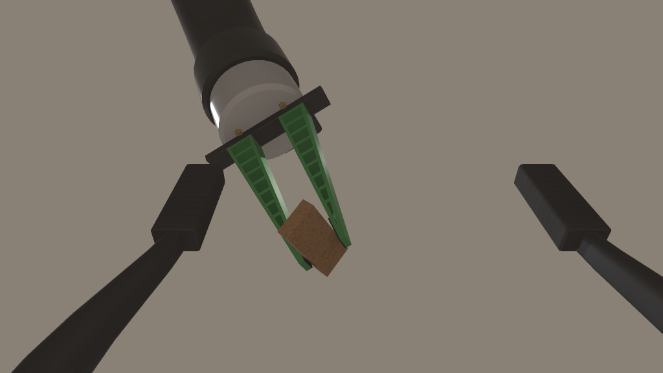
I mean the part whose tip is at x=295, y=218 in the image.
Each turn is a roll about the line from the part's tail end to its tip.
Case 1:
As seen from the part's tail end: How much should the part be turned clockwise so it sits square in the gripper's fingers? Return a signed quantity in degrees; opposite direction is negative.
-26.8
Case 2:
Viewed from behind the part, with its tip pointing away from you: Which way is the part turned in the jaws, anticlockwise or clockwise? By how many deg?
26.8° clockwise
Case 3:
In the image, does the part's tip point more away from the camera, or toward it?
toward
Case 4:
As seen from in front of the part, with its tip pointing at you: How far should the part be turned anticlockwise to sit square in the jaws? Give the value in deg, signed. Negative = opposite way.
-26.8
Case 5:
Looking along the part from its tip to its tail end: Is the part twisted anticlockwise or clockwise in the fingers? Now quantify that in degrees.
26.8° anticlockwise
